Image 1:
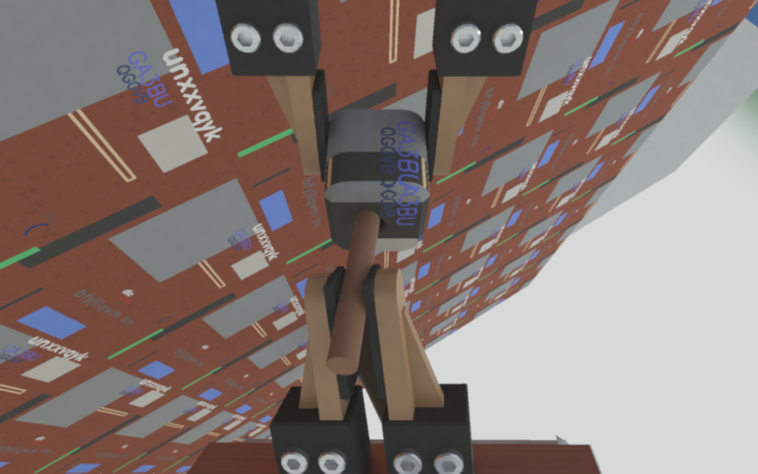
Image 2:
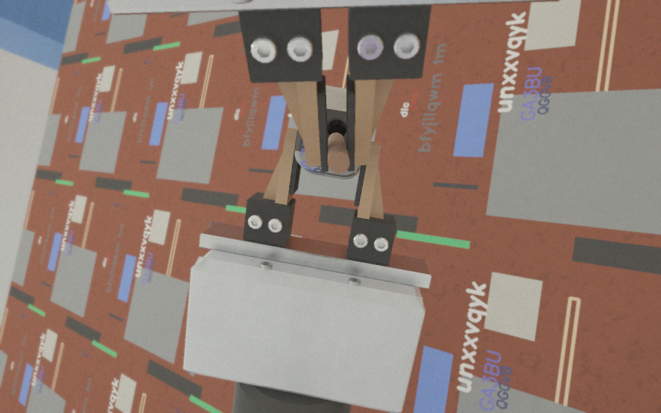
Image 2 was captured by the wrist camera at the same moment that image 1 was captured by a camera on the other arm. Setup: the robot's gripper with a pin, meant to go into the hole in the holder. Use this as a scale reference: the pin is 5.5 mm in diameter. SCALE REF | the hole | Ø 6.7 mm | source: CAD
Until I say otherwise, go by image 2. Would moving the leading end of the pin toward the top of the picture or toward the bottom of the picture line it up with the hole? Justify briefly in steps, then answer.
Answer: Tip at [336, 140], hole at [336, 128]
Gap along the axis ≈ 1.0 mm
Pushed straight in, it lands at [336, 141]
Its miss has a component of 12.5 px toward the bottom of the picture
Scale that way ≈ 2.91 px/mm
Offset = 12.5 / 2.91 = 4.3 mm
Answer: Up

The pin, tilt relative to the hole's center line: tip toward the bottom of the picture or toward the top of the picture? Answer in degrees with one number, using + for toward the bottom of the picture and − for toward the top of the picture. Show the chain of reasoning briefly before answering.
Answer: Tip at [336, 140]
30 mm back along its center line: [338, 156]
If it were straight, that would be at [332, 122]
The difference has a component of 33.3 px toward the bottom of the picture
At about 3.7 px/mm, that's 33.3 / 3.7 = 9.0 mm
Its rear end leans asin(9.0 / 30) = 17° that way, so its tip points toward the top of the picture
Answer: -17
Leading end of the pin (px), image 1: [367, 219]
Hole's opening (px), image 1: [370, 225]
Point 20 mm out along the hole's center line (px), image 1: [369, 303]
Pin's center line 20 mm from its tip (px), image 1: [356, 284]
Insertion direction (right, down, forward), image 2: [0.05, 0.00, 1.00]
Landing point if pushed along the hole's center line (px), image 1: [368, 215]
